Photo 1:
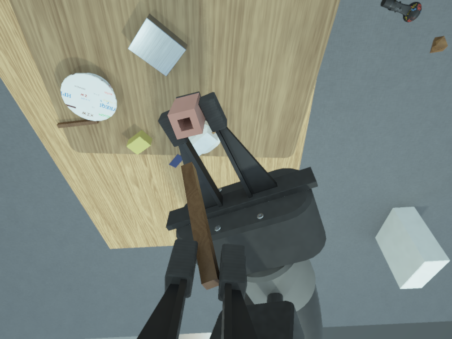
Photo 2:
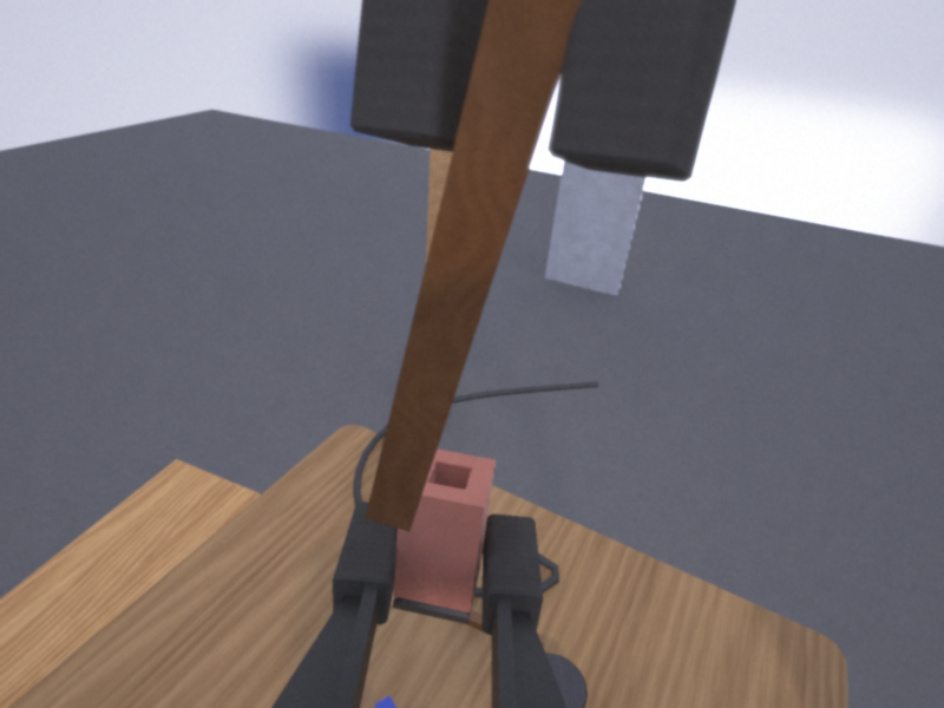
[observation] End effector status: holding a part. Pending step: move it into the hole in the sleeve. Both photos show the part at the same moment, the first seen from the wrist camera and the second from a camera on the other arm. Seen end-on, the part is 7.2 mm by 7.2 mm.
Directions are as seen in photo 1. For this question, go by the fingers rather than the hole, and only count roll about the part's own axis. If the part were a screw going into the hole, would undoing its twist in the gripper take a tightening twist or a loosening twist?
It would take a tightening twist of 22 degrees.
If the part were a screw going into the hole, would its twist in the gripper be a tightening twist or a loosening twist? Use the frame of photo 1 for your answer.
It would be a loosening twist of 22 degrees.
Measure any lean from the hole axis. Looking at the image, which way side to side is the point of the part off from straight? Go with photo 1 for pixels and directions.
Left
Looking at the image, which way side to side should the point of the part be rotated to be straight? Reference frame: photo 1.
Right
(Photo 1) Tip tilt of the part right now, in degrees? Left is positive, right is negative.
+17°
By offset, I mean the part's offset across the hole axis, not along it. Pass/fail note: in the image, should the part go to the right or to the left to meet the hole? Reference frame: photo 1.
To the left
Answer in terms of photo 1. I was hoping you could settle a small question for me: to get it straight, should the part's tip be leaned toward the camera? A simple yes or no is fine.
No
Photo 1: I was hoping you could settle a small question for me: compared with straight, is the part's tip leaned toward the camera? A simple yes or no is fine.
Yes
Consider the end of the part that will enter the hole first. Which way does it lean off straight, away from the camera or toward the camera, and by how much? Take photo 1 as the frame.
Toward the camera, 5°
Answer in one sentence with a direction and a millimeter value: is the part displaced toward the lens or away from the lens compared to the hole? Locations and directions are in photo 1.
It is displaced 22.8 mm away from the lens.
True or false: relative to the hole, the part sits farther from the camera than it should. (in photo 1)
True
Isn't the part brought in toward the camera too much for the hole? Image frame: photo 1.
No
